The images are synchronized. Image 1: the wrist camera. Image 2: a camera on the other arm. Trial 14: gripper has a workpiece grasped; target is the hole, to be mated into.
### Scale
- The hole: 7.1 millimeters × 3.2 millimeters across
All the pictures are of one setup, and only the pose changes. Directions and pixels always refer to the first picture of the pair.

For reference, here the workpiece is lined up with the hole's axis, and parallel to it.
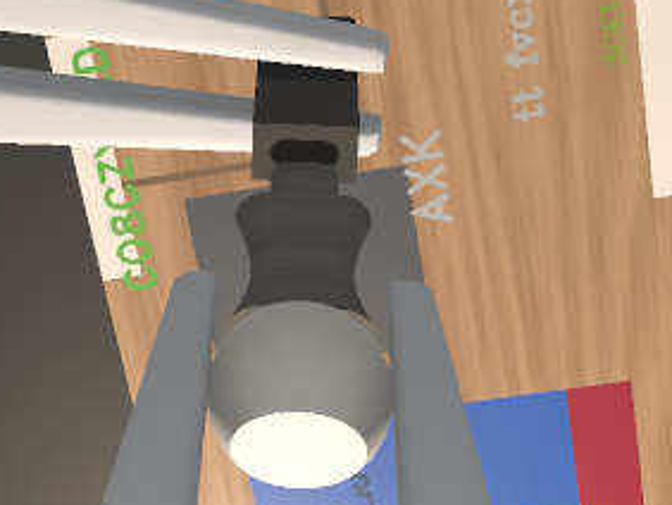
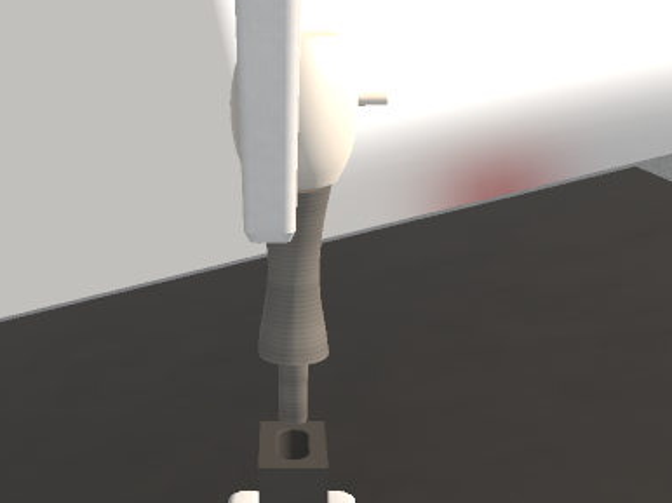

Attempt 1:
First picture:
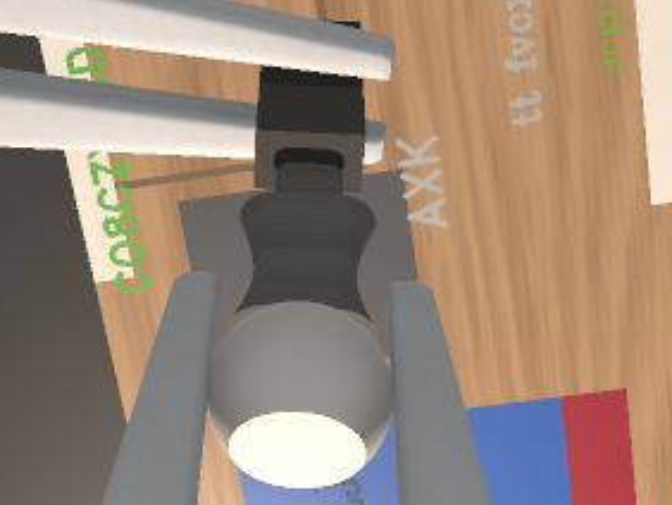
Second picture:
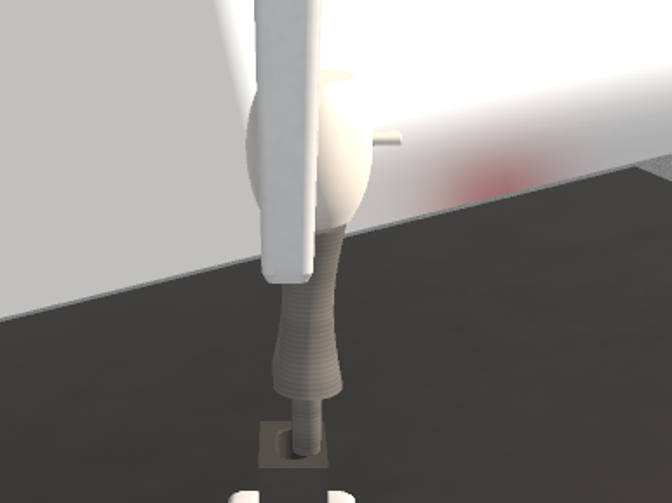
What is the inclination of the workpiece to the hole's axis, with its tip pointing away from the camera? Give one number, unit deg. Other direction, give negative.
0.0
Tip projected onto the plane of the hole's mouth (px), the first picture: (309, 173)
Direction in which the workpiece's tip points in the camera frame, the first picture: [0.09, -0.53, 0.85]

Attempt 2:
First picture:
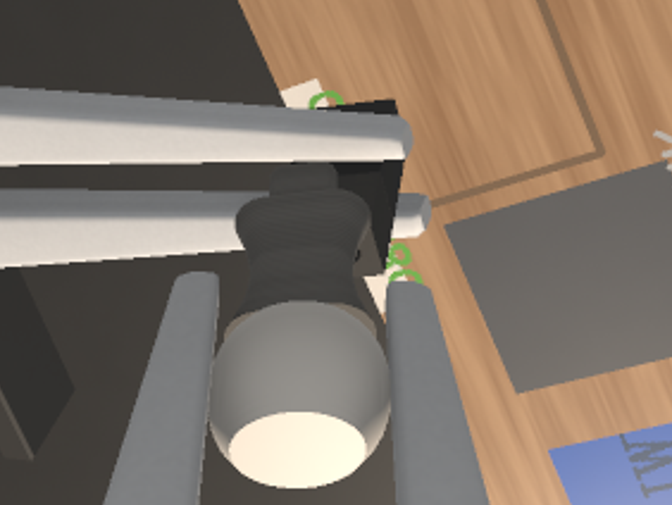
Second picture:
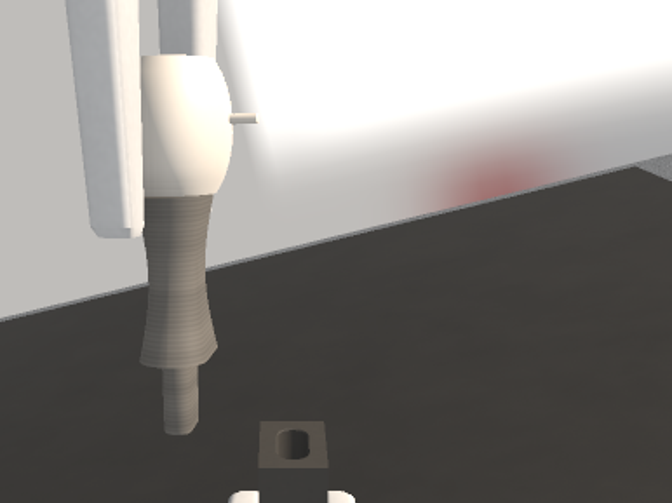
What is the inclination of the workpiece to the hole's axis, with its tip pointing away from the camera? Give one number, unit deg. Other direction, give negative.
3.9
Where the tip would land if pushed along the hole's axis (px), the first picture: (306, 164)
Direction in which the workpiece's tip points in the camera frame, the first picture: [0.07, -0.53, 0.85]

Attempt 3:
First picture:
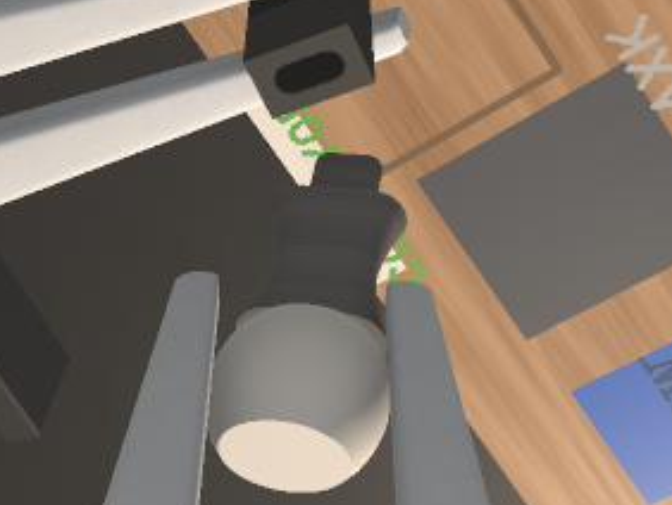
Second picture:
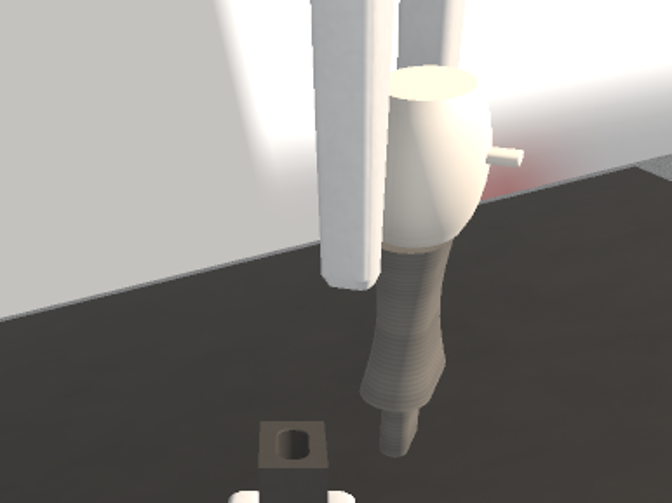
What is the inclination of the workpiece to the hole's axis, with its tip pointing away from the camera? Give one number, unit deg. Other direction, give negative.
-3.7
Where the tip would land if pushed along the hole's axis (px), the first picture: (349, 160)
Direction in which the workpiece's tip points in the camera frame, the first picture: [0.22, -0.58, 0.79]
